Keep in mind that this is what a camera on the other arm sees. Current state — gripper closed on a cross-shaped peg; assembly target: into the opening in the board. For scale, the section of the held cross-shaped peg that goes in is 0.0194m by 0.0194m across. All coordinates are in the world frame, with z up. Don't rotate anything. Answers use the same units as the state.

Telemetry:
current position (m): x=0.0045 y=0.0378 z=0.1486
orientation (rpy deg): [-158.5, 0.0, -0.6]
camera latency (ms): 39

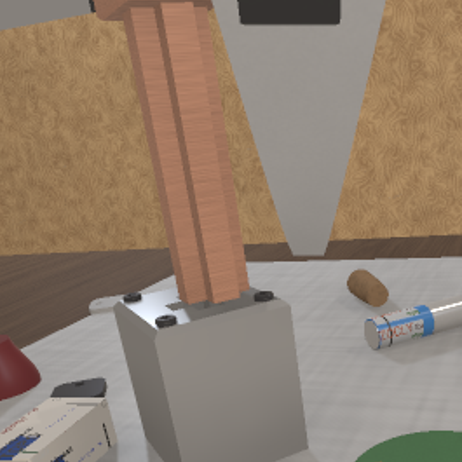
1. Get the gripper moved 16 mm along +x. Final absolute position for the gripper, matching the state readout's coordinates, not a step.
x=0.0205 y=0.0378 z=0.1486
